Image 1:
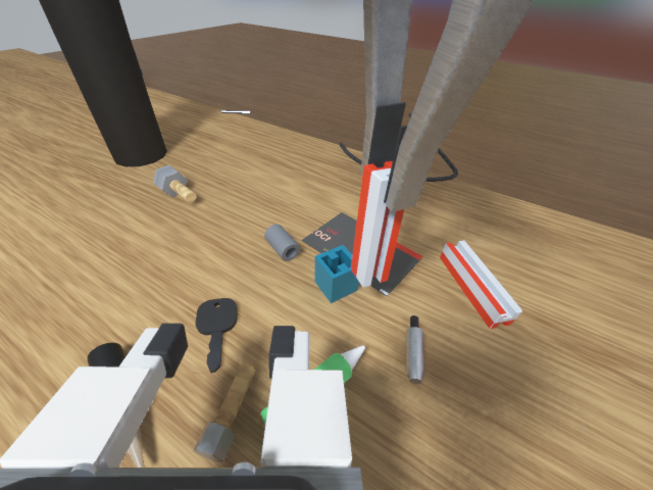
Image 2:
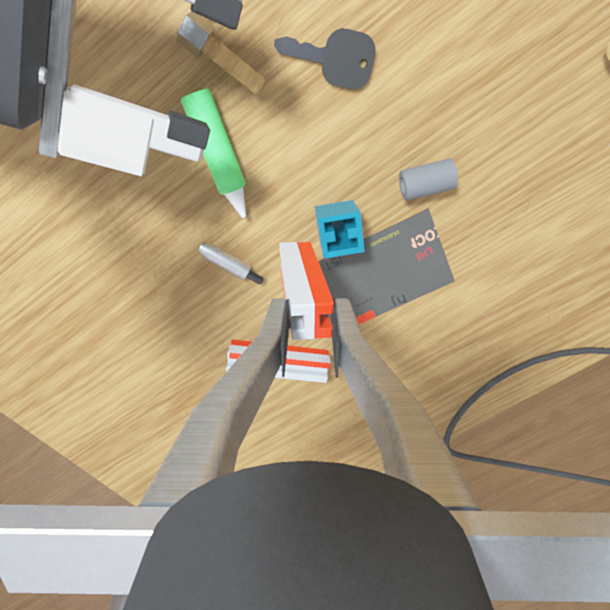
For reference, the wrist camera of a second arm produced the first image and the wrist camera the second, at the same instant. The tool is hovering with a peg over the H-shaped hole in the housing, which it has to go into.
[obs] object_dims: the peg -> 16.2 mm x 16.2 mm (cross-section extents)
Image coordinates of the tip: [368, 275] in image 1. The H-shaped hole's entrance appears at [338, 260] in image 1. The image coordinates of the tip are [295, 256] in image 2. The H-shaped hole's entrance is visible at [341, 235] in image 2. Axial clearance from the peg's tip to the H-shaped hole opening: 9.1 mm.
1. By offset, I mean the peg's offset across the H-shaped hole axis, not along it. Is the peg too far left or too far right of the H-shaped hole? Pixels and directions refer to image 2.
left

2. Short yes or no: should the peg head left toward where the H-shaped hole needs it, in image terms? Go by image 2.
No

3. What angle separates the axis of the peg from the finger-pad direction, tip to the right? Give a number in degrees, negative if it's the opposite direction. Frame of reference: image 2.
-8

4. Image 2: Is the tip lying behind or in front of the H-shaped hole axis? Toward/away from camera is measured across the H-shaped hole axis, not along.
Behind

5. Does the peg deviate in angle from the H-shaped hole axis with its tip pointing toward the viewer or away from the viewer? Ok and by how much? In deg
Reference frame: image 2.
Toward, 3°

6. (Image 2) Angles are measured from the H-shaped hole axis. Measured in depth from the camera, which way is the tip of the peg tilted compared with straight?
Toward the camera

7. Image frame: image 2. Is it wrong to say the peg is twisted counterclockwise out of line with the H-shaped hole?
Yes

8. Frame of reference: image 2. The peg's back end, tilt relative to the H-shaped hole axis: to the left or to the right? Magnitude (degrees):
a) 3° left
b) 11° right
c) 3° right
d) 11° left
c

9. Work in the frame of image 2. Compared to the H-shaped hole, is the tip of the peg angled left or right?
Left.
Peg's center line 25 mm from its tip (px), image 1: [374, 243]
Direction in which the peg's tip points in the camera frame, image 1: [-0.03, 0.77, 0.63]
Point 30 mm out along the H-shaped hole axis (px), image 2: [349, 254]
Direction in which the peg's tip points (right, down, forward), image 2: [-0.12, -0.48, 0.87]
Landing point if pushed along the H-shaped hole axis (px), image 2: [294, 250]
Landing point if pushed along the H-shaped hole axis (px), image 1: [366, 285]
